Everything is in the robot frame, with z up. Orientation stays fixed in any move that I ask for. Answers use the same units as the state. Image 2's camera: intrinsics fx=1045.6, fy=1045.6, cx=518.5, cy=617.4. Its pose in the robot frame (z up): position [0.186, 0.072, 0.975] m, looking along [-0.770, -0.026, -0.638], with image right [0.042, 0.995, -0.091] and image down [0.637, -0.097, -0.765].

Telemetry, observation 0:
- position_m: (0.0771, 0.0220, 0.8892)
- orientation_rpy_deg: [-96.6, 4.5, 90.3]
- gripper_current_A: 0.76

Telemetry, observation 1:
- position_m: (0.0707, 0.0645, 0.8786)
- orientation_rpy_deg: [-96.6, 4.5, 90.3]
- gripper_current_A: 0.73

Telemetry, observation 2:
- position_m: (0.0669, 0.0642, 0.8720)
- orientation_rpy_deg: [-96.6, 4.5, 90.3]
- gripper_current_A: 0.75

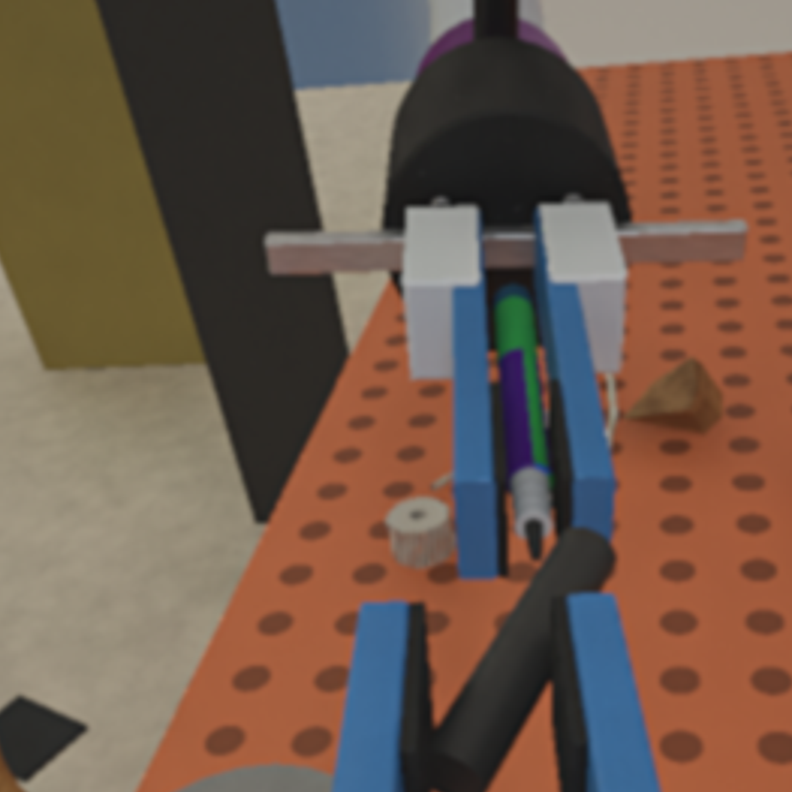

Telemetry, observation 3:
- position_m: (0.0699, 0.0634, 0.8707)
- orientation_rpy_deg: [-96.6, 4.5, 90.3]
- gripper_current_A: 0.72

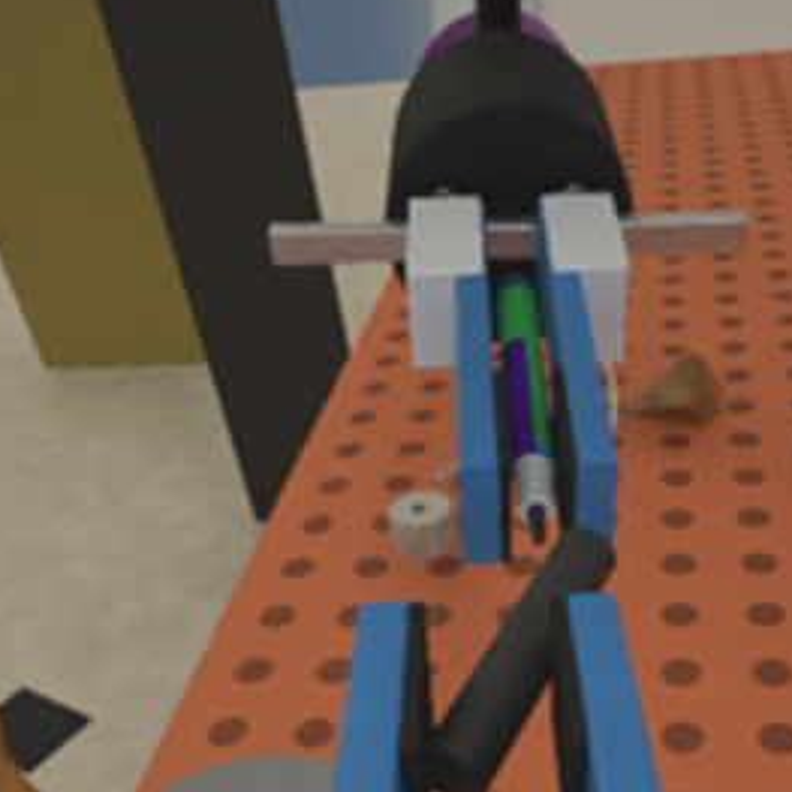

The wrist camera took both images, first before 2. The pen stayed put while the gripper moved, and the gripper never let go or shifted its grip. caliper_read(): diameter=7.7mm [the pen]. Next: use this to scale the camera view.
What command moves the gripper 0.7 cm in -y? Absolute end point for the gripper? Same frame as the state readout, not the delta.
(0.0699, 0.0564, 0.8707)
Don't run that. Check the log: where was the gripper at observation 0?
(0.0771, 0.0220, 0.8892)
